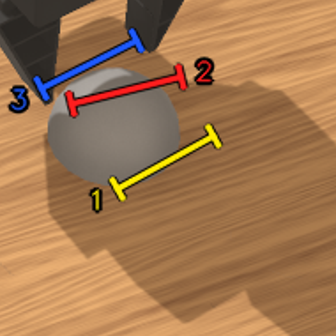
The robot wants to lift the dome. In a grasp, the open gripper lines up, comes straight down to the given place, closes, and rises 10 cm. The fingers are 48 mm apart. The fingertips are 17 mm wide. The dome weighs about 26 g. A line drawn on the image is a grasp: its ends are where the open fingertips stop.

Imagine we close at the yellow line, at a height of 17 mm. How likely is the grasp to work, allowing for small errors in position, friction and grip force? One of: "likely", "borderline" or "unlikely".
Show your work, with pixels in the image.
Open fingertips: (117, 189) and (213, 136)
Way in: clear.
Between the pads: nothing. They close 4 mm to the side of it.
Answer: unlikely
